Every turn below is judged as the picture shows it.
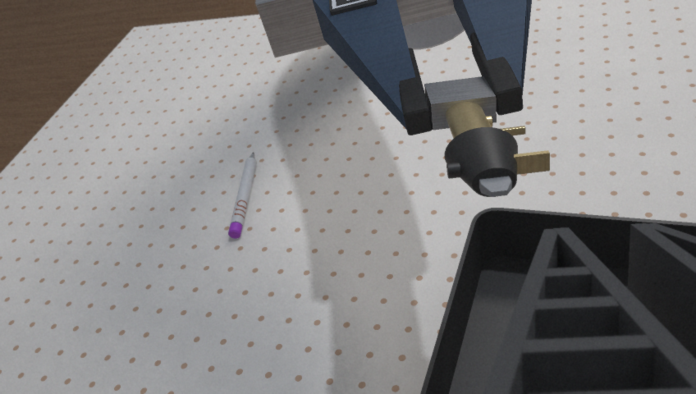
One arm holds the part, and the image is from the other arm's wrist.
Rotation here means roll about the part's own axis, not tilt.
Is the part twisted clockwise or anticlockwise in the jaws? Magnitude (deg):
Clockwise, 6°
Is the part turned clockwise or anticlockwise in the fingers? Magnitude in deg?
Clockwise, 6°
